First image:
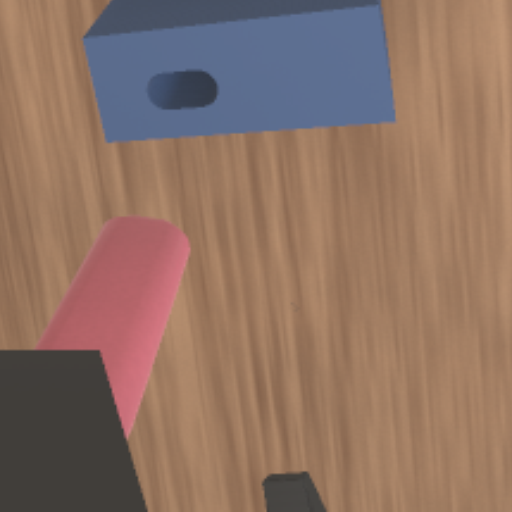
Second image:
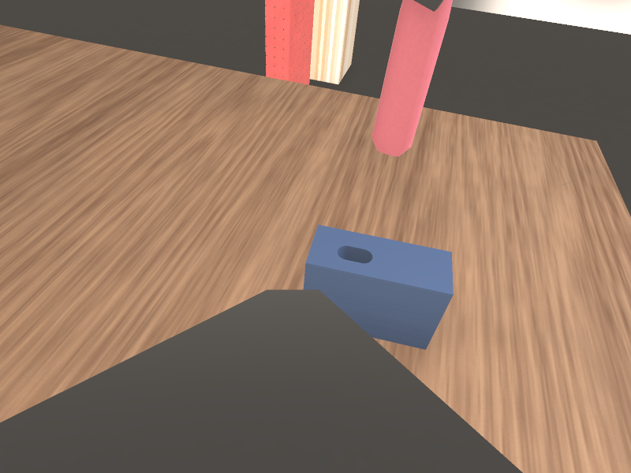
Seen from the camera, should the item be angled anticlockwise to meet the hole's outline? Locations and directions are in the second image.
Yes

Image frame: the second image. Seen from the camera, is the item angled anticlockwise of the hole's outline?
No

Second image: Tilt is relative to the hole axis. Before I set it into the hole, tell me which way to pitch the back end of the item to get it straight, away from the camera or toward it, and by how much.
Toward the camera by 7°

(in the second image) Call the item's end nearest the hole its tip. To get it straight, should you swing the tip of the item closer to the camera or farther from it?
farther

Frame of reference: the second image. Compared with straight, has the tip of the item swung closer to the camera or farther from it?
closer

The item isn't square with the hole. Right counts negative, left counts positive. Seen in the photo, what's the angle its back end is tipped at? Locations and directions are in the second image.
-2°

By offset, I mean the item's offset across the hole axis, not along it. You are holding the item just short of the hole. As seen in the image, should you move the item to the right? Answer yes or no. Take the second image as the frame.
No

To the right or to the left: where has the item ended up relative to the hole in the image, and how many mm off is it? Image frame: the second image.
To the right, 4.1 mm

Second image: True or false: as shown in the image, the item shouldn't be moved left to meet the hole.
False
